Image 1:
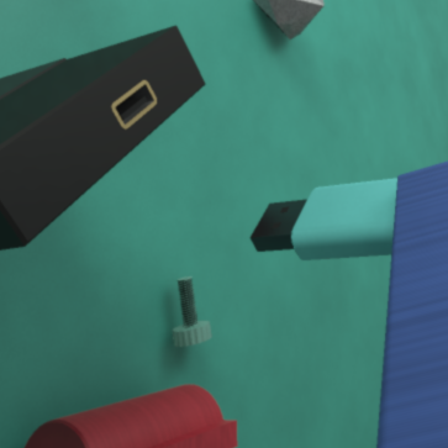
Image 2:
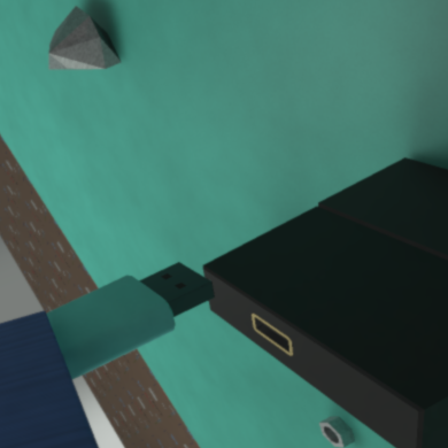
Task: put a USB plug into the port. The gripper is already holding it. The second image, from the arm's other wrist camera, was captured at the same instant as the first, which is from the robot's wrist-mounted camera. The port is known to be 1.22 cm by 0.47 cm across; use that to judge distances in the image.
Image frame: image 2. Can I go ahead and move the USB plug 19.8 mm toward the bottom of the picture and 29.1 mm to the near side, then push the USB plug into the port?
Not yet. That move goes the wrong way. Twist the USB plug 4 deg clockwise, as seen from its rear end. Shift the USB plug 19.8 mm toward the bottom of the picture and 29.1 mm to the far side. Then guide it straight in.
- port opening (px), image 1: (135, 103)
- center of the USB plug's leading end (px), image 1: (263, 227)
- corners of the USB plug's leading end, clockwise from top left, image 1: (268, 202), (276, 217), (256, 252), (248, 237)
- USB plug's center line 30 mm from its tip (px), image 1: (383, 216)
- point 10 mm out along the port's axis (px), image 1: (168, 95)
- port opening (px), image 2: (271, 334)
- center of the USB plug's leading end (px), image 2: (196, 278)
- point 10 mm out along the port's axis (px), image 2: (239, 351)
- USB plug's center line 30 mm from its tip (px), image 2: (80, 334)
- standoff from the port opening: 21.6 mm
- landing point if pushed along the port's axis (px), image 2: (277, 236)
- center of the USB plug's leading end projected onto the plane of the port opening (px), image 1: (189, 236)
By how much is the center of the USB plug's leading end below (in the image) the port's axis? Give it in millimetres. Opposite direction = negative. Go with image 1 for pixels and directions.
33.6
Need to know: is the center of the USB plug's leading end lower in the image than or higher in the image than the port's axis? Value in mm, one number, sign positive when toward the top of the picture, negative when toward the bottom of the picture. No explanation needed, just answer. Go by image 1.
-33.6
